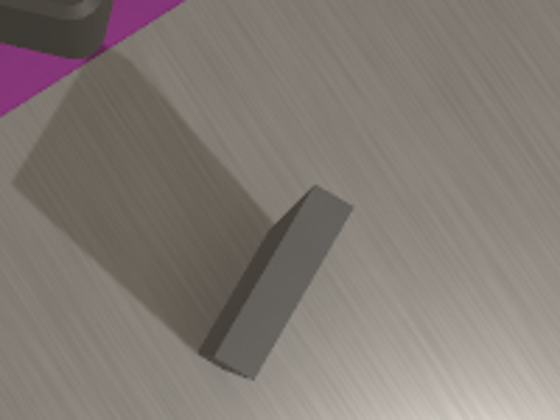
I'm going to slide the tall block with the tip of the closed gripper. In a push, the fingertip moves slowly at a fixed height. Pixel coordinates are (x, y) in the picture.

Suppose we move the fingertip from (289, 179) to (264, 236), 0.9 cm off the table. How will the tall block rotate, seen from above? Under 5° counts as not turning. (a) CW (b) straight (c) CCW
b
